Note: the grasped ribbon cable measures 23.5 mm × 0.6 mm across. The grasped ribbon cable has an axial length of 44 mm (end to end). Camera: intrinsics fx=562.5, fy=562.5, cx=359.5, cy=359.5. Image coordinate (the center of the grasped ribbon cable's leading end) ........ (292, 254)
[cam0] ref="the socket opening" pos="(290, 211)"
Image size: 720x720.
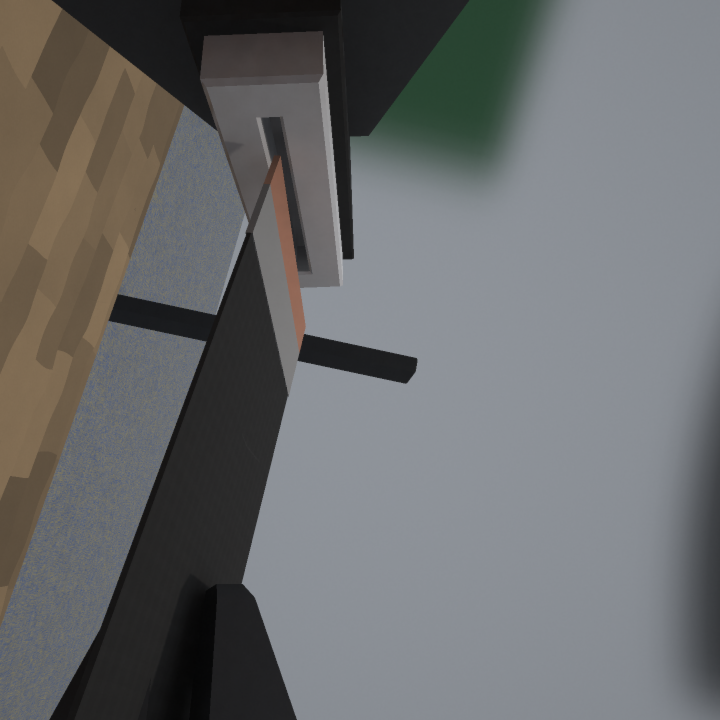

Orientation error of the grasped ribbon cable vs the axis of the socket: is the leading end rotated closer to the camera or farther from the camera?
farther
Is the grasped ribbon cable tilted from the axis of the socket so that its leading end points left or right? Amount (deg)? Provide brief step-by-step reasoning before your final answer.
Leading end at (292, 254)
30 mm back along its center line: (209, 540)
If it were straight, that would be at (288, 560)
The difference has a component of 74.3 px left
At about 12.94 px/mm, that's 74.3 / 12.94 = 5.7 mm
Its rear end leans asin(5.7 / 30) = 11° that way, so its leading end points right
=> right, 11°
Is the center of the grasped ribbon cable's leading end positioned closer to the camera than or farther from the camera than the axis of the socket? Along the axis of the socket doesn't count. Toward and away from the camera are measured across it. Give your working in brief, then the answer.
Leading end at (292, 254), socket at (290, 211)
Gap along the axis ≈ 3.6 mm
Pushed straight in, it lands at (292, 226)
Its miss has a component of 14.0 px farther from the camera
Scale that way ≈ 5.8 px/mm
Offset = 14.0 / 5.8 = 2.4 mm
=> farther
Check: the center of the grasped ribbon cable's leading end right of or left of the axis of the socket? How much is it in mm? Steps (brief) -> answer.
Leading end at (292, 254), socket at (290, 211)
Gap along the axis ≈ 3.6 mm
Pushed straight in, it lands at (292, 226)
Its miss has a component of 3.1 px right
Scale that way ≈ 9.66 px/mm
Offset = 3.1 / 9.66 = 0.3 mm
=> right, 0.3 mm
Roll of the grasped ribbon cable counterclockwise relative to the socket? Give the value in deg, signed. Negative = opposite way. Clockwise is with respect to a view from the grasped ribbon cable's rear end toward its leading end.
+1
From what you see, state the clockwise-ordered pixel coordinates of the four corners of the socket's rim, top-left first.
(260, 120), (279, 119), (309, 273), (297, 273)
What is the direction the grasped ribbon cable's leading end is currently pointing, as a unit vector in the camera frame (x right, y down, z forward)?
[0.13, -0.80, 0.58]
